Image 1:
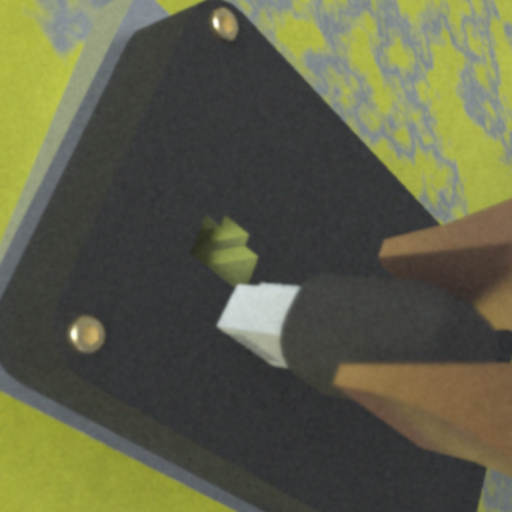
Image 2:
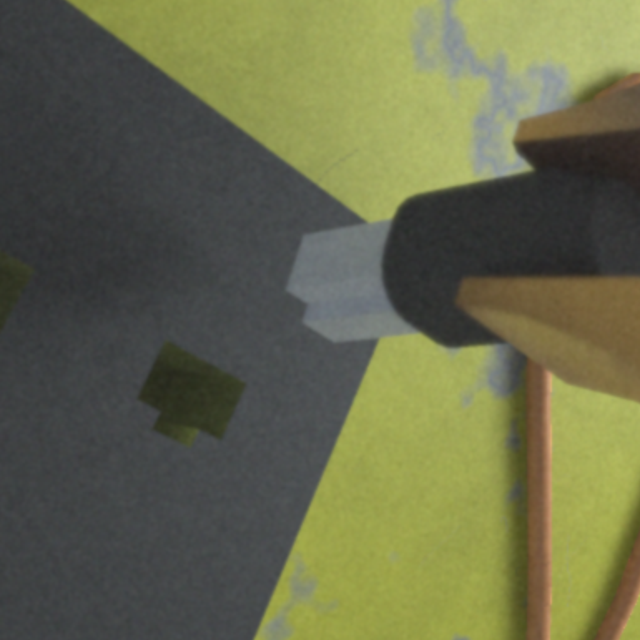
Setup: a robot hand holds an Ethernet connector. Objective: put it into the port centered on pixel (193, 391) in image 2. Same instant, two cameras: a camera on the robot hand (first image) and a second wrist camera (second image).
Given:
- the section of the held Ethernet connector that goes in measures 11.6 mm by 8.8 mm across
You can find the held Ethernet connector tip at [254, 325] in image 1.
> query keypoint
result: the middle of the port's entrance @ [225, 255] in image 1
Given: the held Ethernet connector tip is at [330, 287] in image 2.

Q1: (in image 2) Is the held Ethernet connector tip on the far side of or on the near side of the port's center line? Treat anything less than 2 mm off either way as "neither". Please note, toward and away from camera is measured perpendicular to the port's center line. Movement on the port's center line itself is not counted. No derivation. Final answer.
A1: far side
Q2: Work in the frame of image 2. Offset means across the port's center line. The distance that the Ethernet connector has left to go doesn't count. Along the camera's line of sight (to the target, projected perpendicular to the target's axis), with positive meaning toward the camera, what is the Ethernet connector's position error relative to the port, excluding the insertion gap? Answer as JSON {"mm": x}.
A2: {"mm": -6}
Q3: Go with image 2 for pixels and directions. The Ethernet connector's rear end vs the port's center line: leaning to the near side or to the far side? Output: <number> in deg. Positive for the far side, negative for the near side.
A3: +4
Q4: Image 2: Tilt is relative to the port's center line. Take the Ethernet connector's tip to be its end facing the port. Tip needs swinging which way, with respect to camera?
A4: Away from the camera.
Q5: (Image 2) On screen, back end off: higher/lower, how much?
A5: Higher, 9°
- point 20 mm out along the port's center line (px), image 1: [317, 239]
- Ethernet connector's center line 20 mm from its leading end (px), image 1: [352, 338]
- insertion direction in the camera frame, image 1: [-0.78, 0.05, 0.62]
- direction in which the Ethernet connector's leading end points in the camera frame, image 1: [-0.72, -0.10, 0.68]
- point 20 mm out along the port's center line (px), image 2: [303, 413]
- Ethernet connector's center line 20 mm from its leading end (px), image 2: [471, 266]
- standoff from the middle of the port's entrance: 14 mm
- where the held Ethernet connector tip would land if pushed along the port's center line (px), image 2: [253, 280]
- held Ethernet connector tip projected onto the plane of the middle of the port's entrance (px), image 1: [189, 332]
